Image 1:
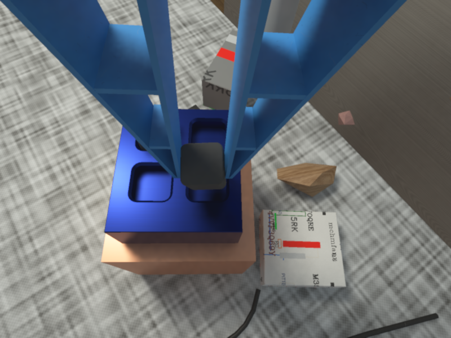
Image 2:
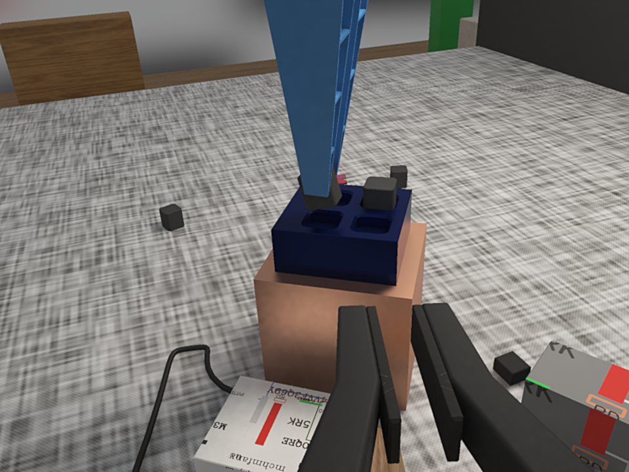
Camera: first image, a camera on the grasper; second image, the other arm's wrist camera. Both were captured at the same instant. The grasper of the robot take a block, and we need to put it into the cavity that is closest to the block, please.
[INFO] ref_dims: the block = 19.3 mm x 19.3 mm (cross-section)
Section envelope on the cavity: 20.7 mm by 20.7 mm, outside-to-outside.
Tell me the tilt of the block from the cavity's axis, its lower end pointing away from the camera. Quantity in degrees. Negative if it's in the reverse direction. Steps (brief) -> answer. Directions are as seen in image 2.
If it were straight, the block would be seen about 63° from end-on
It's seen about 73° from end-on
Its tail end leans 73 - 63 = 10° further from the camera, so its lower end points nearer to the camera
=> -10
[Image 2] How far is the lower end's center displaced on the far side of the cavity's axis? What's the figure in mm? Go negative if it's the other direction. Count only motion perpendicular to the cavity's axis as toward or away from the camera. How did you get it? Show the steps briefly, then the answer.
Image 2: lower end at (324, 203), cavity at (322, 218)
Image 1: lower end at (207, 171), cavity at (207, 182)
Let g be the gap along the axis, d the offset away from image 2's camera, and s the offset to the right in image 2
s ≈ 1.6 mm
In image 2 it looks 9.3 mm out along the axis: 0.88 g + 0.48 d = 9.3
In image 1 it looks 0.1 mm across the axis (right is positive): -0.98 d - 0.2 s = 0.1
Solving: g = 10.8 mm, d = -0.4 mm
=> -0.4
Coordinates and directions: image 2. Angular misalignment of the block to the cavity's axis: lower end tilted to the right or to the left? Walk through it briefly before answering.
Lower end at (324, 203)
10 mm back along its center line: (320, 188)
If it were straight, that would be at (324, 188)
The difference has a component of 4.0 px to the left
At about 1.67 px/mm, that's 4.0 / 1.67 = 2.4 mm
Its tail end leans asin(2.4 / 10) = 14° that way, so its lower end points to the right
=> Right
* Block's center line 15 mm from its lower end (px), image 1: (203, 166)
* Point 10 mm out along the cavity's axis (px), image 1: (207, 174)
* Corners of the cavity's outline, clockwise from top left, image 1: (189, 164), (226, 165), (226, 200), (187, 199)
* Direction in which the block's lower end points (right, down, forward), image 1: [0.04, 0.15, 0.99]
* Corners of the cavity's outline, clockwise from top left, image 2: (310, 209), (342, 212), (335, 228), (301, 225)
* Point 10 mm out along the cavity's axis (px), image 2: (322, 204)
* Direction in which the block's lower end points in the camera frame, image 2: [0.28, 0.90, 0.34]
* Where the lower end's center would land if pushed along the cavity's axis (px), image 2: (325, 219)
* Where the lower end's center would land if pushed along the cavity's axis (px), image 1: (207, 179)
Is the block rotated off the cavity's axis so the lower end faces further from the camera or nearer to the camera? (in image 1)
Further
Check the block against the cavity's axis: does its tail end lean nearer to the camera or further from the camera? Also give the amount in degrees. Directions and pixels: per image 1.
16 degrees nearer
